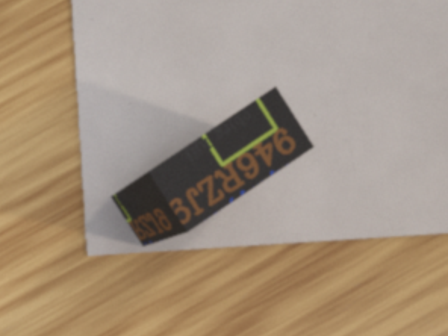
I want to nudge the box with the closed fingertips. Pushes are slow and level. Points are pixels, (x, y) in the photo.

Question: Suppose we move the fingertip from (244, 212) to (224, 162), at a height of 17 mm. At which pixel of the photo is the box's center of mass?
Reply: (203, 174)

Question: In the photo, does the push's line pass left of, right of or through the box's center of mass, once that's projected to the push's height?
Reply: Right of it

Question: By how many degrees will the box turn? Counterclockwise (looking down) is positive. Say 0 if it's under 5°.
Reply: 16
